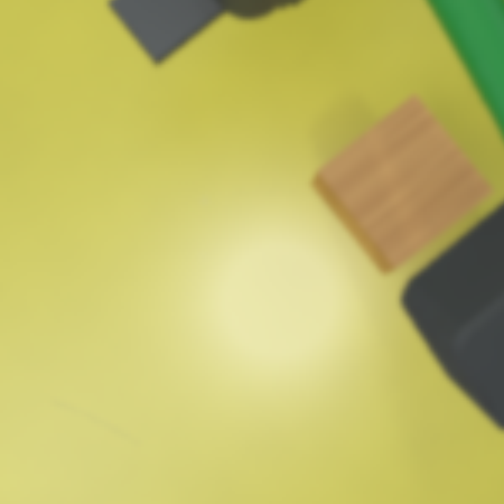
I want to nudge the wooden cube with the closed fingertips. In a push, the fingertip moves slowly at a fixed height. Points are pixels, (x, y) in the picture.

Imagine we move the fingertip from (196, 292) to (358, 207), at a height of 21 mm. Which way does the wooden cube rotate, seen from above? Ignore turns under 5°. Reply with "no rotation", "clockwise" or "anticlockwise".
no rotation
